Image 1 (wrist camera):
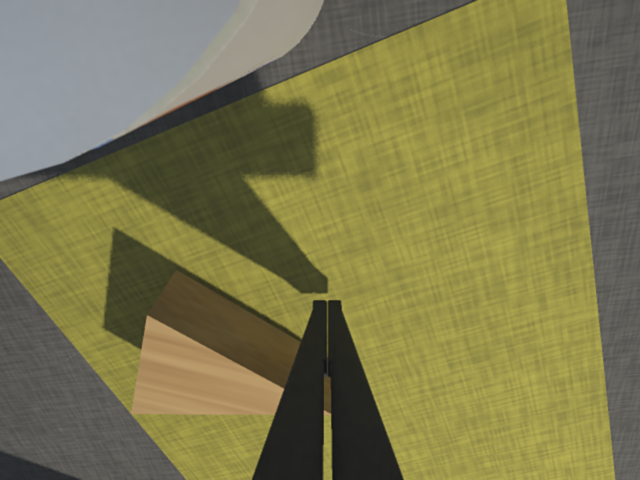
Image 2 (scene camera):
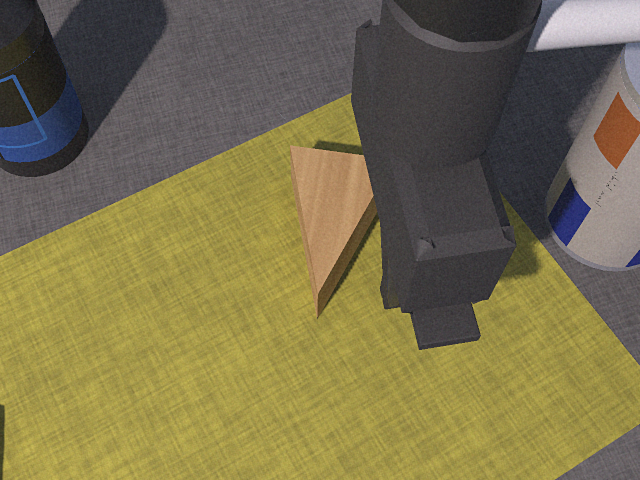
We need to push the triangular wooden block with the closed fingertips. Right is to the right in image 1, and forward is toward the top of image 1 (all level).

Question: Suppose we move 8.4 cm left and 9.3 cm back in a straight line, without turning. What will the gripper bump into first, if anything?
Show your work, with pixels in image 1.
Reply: Path of the gripper's tip: (327, 308) to (168, 449)
Height above the table: 0.9 cm to 0.9 cm
After 2.1 cm, a finger hits the triangular wooden block at (271, 383).
Answer: The triangular wooden block
